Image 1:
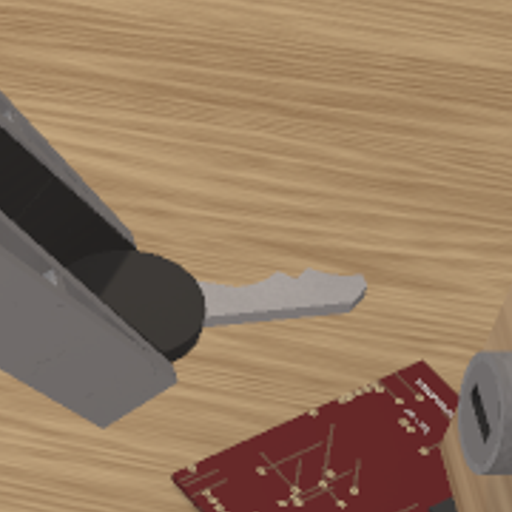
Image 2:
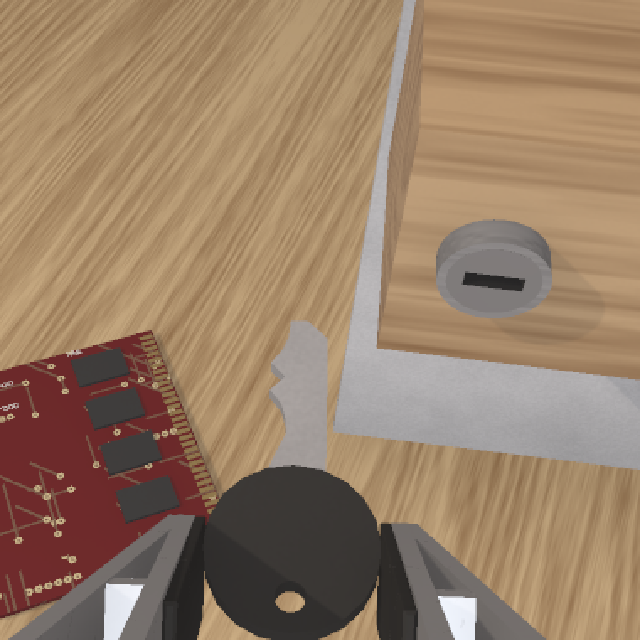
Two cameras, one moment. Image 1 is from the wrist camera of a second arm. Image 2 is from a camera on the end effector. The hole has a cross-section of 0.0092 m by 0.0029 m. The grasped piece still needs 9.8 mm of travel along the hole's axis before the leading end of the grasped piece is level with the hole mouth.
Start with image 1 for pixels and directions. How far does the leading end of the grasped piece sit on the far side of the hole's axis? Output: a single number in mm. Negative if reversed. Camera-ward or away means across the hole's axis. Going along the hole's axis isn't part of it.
22

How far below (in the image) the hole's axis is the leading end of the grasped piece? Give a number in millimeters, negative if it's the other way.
-18

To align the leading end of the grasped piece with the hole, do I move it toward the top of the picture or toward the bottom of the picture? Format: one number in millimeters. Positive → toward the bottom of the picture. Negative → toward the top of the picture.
18

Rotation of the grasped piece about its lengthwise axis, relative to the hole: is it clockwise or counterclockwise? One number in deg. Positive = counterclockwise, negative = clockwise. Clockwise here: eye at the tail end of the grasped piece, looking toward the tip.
3
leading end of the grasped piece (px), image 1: x=363, y=286
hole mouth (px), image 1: x=480, y=413
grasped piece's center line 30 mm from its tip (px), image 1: x=162, y=306
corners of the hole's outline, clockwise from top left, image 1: x=476, y=381, x=491, y=431, x=484, y=445, x=470, y=395
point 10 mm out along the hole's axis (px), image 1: x=408, y=414
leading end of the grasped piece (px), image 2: x=299, y=325
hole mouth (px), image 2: x=493, y=281
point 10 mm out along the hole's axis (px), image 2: x=495, y=333
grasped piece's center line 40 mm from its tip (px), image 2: x=290, y=584
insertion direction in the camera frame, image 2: [0.10, -0.72, 0.68]
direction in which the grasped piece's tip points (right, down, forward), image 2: [0.03, -0.76, 0.64]
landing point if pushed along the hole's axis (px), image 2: x=305, y=275
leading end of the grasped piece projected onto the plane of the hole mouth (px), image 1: x=429, y=285
